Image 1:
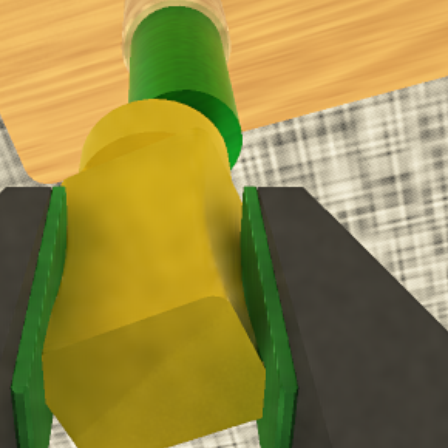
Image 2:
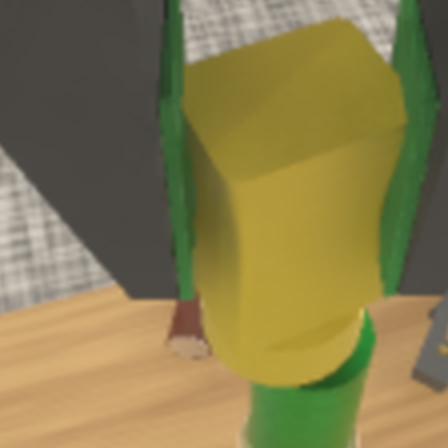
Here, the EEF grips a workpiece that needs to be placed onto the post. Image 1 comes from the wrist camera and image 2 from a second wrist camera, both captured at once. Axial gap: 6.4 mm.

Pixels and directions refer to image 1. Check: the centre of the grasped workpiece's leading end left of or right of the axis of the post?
left

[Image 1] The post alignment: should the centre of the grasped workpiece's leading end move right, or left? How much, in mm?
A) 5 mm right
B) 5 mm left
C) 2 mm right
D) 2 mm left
A

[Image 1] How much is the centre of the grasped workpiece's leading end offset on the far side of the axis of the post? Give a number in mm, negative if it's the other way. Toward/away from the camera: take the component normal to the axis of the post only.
0
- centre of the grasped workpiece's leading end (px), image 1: (154,164)
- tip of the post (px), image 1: (184,142)
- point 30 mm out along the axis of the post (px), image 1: (194,253)
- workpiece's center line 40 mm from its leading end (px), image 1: (154,345)
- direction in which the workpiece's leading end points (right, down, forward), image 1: [0.00, -0.45, 0.89]
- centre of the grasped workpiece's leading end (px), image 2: (282,316)
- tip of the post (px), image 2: (313,334)
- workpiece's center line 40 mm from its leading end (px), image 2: (291,131)
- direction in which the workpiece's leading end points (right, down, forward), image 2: [0.00, 0.59, 0.81]
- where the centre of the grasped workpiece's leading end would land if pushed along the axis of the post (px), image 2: (280,337)
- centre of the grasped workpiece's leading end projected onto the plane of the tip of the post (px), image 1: (154,144)

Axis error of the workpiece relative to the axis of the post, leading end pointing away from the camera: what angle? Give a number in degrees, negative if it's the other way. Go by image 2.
0
